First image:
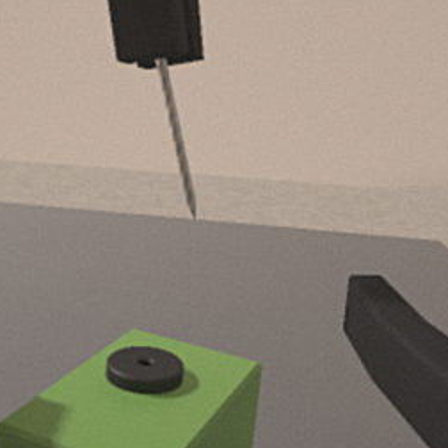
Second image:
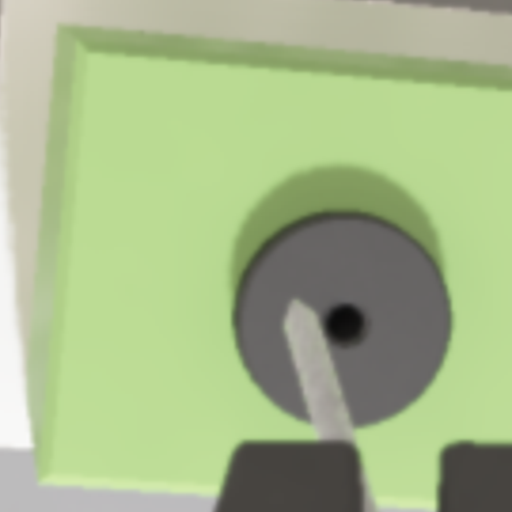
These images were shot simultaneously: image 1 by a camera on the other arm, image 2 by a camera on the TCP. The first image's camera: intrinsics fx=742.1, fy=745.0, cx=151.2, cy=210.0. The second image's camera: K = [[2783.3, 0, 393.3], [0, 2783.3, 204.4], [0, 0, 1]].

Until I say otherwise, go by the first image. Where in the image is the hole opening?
x=145, y=361
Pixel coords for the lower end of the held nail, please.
x=194, y=218
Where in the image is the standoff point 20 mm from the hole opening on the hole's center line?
x=153, y=269
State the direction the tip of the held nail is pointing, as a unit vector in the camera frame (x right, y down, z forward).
[0.22, 0.97, 0.14]
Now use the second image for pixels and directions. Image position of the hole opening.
x=345, y=323
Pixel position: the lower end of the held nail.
x=294, y=301
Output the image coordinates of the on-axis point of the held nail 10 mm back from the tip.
x=316, y=372
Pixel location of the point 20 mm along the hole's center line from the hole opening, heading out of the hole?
x=387, y=363
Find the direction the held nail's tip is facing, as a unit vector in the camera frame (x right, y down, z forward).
[-0.16, -0.39, 0.91]
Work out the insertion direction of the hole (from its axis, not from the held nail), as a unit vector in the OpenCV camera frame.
[-0.16, -0.09, 0.98]
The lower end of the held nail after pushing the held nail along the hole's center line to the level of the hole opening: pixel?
x=245, y=249
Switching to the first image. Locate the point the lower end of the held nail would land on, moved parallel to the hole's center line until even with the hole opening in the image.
x=182, y=354
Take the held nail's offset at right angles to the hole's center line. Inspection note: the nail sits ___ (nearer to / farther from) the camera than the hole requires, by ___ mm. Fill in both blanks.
Farther from, 5.5 mm
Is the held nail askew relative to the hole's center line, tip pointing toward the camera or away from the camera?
Toward
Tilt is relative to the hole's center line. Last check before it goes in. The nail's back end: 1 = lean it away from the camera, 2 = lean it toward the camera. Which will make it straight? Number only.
2
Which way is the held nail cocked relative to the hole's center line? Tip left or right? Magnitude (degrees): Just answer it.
Right, 17°
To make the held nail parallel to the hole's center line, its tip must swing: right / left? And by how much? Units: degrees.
Left, 17°
